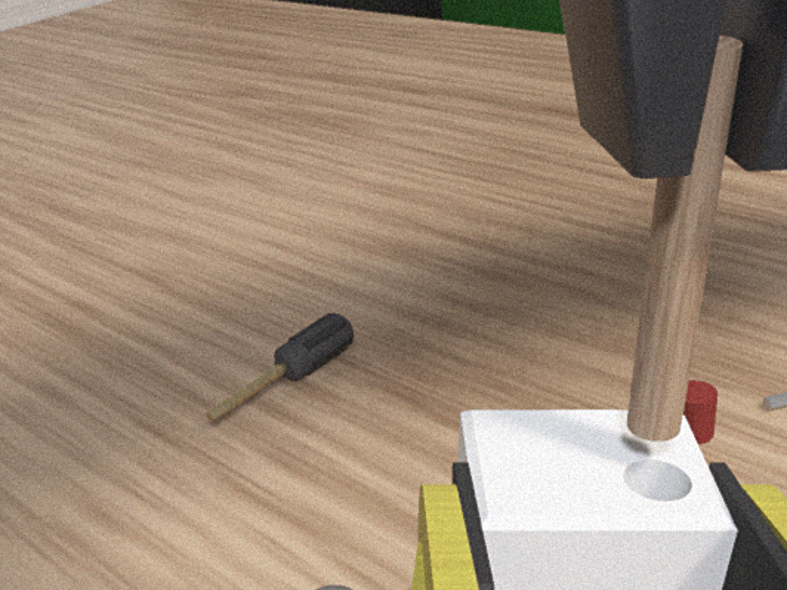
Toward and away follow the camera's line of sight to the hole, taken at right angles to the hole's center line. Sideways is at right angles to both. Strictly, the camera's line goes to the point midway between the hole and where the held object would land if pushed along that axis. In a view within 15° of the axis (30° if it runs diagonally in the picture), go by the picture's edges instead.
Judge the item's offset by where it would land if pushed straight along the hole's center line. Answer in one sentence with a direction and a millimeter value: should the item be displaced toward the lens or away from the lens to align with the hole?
It should be displaced 4 mm toward the lens.

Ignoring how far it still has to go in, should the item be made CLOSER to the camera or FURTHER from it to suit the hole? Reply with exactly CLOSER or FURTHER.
CLOSER

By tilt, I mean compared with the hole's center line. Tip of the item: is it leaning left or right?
Right.

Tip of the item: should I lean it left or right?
Left.

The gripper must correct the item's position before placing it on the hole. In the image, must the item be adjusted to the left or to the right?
To the right

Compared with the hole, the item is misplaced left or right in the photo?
Left

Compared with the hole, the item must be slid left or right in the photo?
Right
